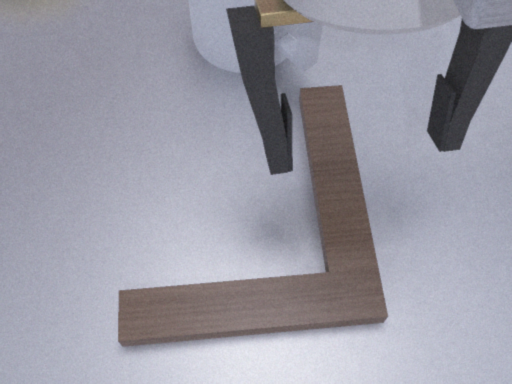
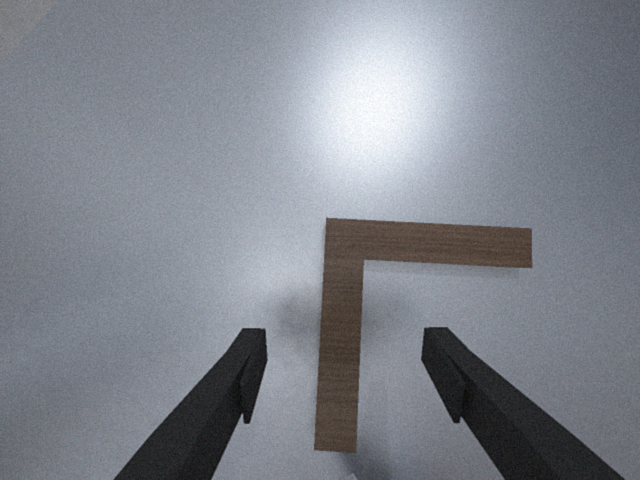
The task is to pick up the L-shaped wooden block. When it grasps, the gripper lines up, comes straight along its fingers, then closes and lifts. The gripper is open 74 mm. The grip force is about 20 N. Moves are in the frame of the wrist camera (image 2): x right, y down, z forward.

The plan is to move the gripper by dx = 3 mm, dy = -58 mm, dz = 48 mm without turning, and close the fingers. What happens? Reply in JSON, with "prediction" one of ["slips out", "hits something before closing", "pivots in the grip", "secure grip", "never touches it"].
{"prediction": "never touches it"}

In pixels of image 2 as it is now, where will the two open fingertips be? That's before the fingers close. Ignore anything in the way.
(286, 228) and (399, 227)

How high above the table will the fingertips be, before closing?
27 mm
